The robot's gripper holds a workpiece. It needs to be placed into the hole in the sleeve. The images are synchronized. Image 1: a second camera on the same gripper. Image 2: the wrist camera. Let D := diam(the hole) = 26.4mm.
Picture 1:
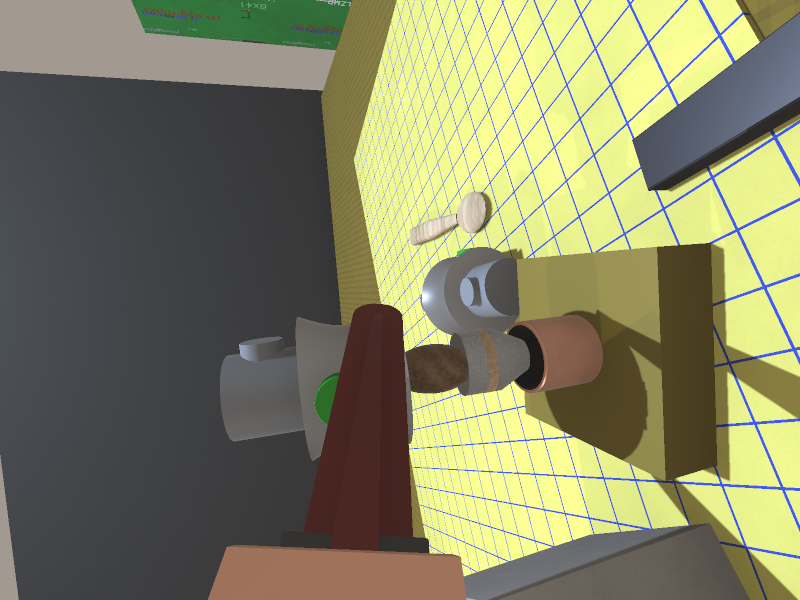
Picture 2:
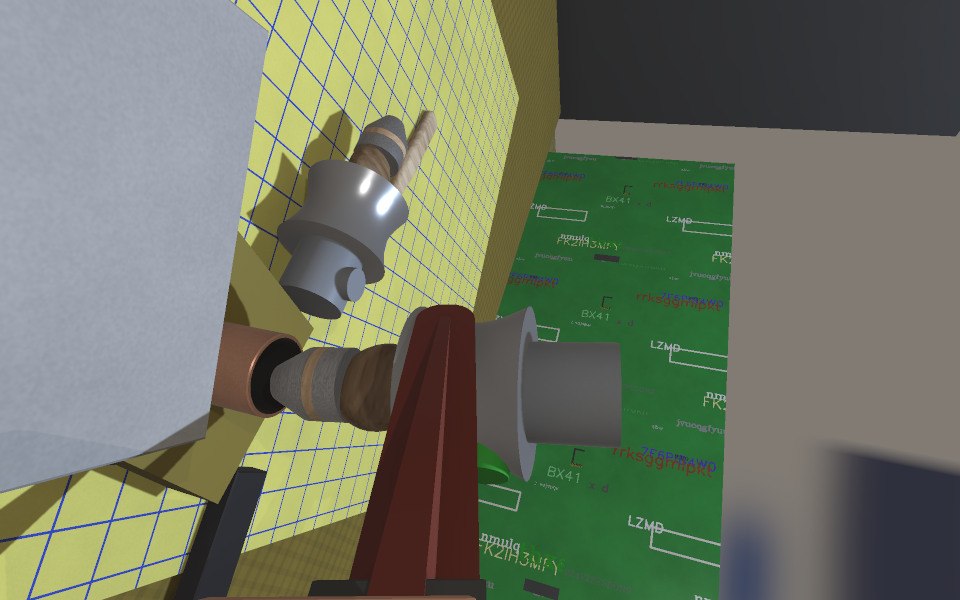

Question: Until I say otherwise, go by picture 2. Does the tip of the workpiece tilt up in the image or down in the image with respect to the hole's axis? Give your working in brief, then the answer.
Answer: Tip at [281, 382]
50 mm back along its center line: [419, 387]
If it were straight, that would be at [413, 412]
The difference has a component of 26.1 px up in the image
At about 3.22 px/mm, that's 26.1 / 3.22 = 8.1 mm
Its rear end leans asin(8.1 / 50) = 9° that way, so its tip points down in the image
So: down
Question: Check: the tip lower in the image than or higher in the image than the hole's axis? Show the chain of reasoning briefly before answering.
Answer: Tip at [281, 382], hole at [278, 375]
Gap along the axis ≈ 1.2 mm
Pushed straight in, it lands at [278, 381]
Its miss has a component of 5.8 px down in the image
Scale that way ≈ 3.0 px/mm
Offset = 5.8 / 3.0 = 1.9 mm
So: lower
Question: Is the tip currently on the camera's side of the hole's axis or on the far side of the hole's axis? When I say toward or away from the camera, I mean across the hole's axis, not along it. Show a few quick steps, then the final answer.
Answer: Picture 2: tip at [281, 382], hole at [278, 375]
Picture 1: tip at [522, 354], hole at [523, 357]
Let g be the gap along the axis, d the offset away from picture 2's camera, and s the offset downward in picture 2
s ≈ 1.9 mm
In picture 2 it looks 1.4 mm out along the axis: 0.81 g + 0.59 d = 1.4
In picture 1 it looks -1.0 mm across the axis (down is positive): -1.0 d - 0.08 s = -1.0
Solving: g = 1.1 mm, d = 0.8 mm
So: far side
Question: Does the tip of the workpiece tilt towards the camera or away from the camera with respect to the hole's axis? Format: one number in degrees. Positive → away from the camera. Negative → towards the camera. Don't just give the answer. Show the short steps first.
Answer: If it were straight, the workpiece would be seen about 54° from end-on
It's seen about 56° from end-on
Its rear end leans 56 - 54 = 2° away from the camera, so its tip points towards the camera
So: -2
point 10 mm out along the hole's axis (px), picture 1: [501, 360]
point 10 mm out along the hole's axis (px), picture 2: [303, 381]
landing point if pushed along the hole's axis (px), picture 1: [525, 354]
